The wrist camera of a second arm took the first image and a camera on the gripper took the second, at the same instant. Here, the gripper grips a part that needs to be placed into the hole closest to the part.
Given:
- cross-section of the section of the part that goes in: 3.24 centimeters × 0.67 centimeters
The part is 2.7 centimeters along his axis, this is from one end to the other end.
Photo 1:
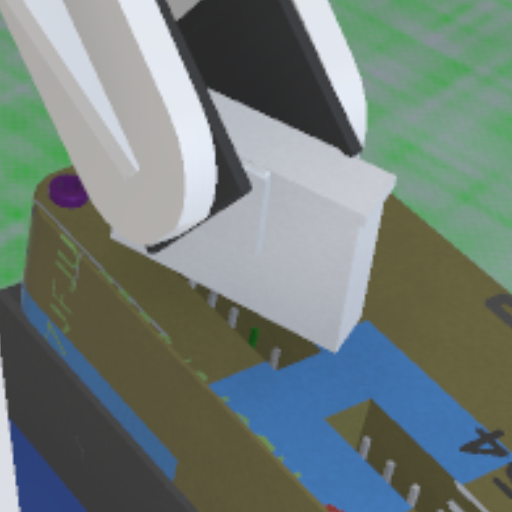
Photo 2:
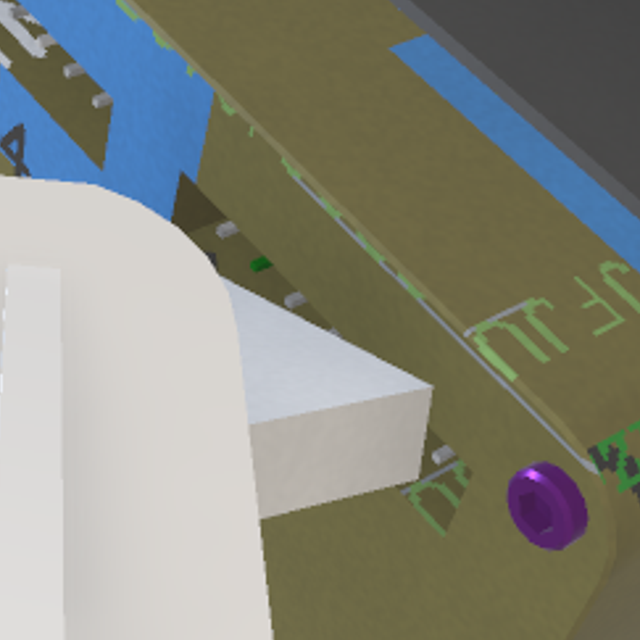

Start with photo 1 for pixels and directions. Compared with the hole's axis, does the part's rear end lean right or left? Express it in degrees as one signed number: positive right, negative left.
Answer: -3

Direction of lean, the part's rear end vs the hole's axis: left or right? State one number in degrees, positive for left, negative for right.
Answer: +3

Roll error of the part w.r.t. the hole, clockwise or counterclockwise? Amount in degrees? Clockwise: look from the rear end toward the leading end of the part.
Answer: counterclockwise, 23°

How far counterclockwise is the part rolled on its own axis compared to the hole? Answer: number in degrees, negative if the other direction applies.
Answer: +23

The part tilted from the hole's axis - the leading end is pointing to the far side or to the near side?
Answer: far side

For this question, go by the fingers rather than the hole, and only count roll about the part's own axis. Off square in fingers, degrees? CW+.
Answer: -24°

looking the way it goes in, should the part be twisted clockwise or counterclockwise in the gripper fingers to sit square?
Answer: clockwise

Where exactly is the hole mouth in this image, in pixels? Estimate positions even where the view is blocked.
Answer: [216, 280]

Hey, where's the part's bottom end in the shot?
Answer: [233, 277]

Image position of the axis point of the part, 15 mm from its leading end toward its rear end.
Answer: [241, 202]

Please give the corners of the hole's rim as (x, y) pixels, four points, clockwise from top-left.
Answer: [117, 213], [162, 198], [322, 351], [275, 371]

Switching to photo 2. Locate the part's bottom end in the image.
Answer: [277, 349]

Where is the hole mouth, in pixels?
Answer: [307, 347]

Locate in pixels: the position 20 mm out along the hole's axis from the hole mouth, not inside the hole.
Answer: [77, 453]

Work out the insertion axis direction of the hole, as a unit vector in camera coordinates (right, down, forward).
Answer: [0.78, -0.38, 0.50]

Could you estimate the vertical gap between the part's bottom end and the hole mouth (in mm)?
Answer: 1.2 mm

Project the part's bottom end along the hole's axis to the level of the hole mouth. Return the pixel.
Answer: [290, 343]

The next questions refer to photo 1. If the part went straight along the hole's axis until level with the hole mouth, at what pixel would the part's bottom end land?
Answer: [231, 284]

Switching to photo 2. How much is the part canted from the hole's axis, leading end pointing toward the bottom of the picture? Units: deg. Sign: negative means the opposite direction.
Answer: +11

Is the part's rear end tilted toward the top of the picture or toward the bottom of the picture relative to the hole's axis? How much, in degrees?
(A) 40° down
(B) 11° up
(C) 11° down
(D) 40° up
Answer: B
